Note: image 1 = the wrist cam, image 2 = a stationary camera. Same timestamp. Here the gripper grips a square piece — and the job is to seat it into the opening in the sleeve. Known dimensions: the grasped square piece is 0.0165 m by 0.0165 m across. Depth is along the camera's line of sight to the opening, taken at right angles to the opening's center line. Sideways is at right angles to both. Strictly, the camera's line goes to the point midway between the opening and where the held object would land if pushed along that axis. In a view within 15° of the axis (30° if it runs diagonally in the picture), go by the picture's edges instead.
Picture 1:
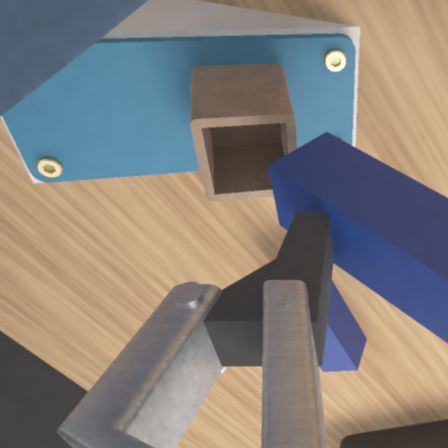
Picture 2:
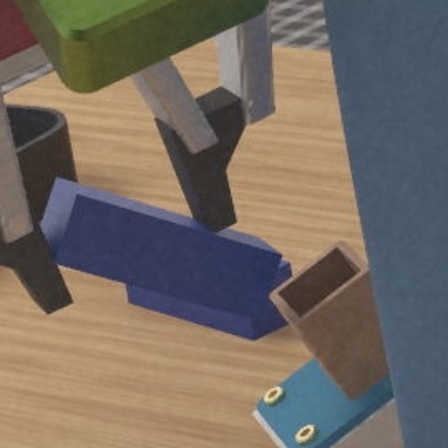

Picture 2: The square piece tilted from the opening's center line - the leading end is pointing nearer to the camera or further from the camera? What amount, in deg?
Further, 4 deg
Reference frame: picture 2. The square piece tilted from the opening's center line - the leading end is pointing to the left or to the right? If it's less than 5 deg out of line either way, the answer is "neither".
Right
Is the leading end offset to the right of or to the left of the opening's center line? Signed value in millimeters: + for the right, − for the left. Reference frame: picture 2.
-11.0
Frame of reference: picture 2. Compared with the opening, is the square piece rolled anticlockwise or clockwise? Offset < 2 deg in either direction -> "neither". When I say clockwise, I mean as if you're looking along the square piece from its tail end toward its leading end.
Anticlockwise
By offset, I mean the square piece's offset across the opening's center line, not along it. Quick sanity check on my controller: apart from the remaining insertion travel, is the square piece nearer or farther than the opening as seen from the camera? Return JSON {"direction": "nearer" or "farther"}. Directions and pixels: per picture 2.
{"direction": "nearer"}
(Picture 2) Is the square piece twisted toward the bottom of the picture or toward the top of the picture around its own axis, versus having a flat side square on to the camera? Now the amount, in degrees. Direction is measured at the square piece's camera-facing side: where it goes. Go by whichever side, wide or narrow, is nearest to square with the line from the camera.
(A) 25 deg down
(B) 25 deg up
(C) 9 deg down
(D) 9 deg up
C
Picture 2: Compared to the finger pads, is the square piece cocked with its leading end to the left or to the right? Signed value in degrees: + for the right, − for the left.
48
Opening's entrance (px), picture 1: [249, 160]
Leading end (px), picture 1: [302, 179]
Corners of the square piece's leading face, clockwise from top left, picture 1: [267, 165], [326, 131], [332, 190], [279, 225]
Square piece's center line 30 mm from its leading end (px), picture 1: [405, 243]
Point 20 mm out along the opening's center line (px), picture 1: [255, 215]
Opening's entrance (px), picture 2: [318, 281]
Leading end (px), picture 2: [259, 279]
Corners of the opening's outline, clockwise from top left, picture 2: [277, 292], [337, 246], [361, 270], [300, 317]
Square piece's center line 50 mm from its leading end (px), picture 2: [62, 222]
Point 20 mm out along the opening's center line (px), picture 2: [273, 218]
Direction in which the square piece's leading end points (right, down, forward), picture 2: [0.85, 0.20, 0.49]
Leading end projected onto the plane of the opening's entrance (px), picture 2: [283, 311]
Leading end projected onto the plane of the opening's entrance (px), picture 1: [296, 152]
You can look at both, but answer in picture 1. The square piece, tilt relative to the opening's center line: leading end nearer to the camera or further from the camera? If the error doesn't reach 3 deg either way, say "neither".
neither
